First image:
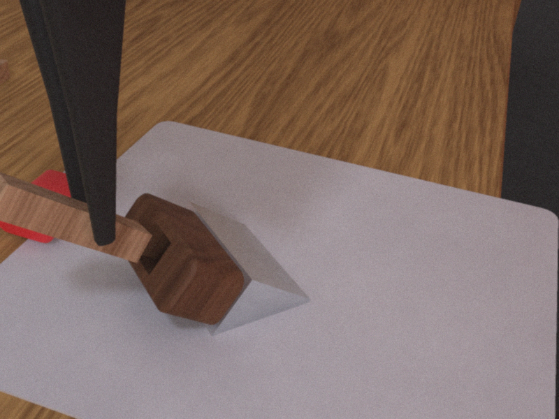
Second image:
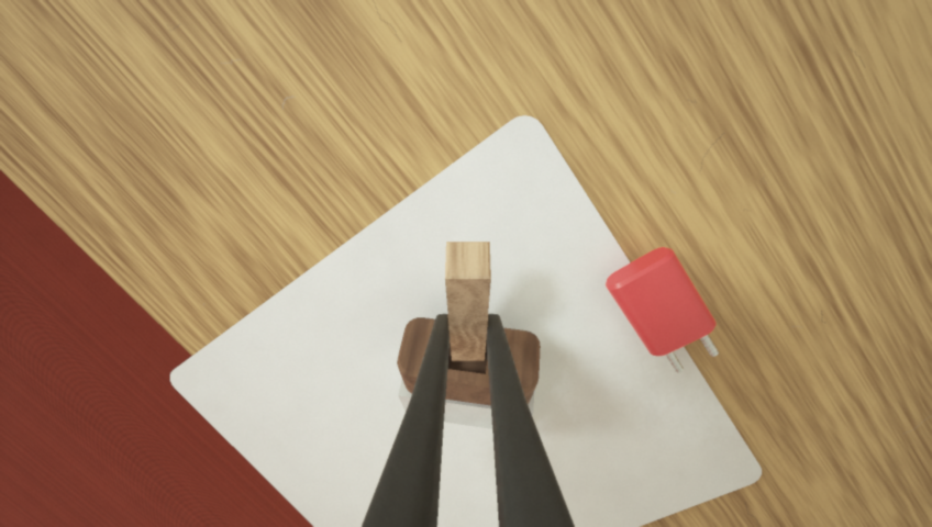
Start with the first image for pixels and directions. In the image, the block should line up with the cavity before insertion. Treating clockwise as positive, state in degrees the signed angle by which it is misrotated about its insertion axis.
-8.0°
